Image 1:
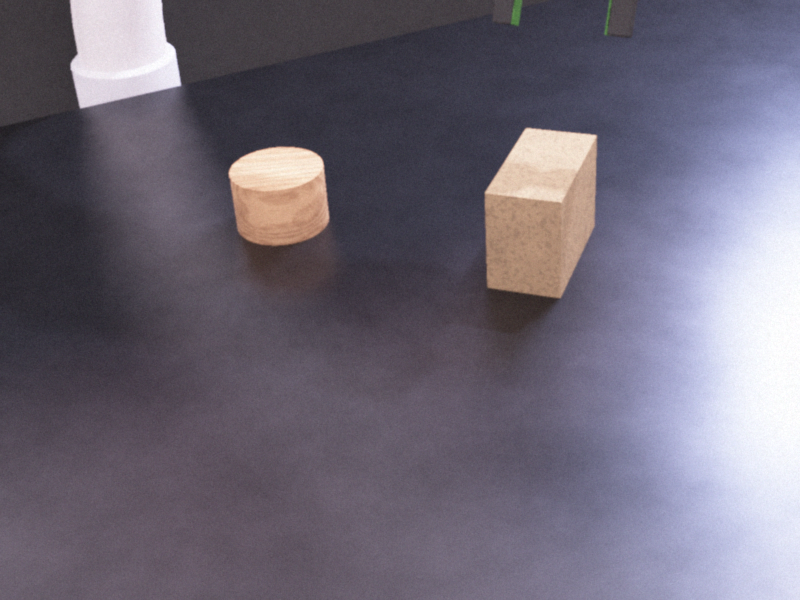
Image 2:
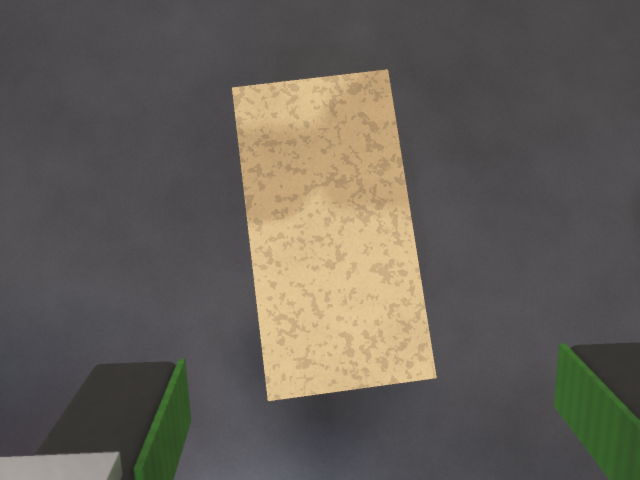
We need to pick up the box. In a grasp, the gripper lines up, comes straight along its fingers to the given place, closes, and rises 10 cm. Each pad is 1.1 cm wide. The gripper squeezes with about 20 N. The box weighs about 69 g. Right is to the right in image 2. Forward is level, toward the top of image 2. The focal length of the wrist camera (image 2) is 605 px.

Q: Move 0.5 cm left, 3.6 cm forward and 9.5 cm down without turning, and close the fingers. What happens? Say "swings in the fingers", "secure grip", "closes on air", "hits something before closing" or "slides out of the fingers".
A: secure grip

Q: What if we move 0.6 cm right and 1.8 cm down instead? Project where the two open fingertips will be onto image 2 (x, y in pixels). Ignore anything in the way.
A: (241, 379) and (550, 367)

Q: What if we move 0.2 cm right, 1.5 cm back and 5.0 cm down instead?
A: (238, 438) and (483, 427)

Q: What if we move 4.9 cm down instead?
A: (229, 372) and (473, 362)

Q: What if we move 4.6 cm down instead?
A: (227, 372) and (476, 362)
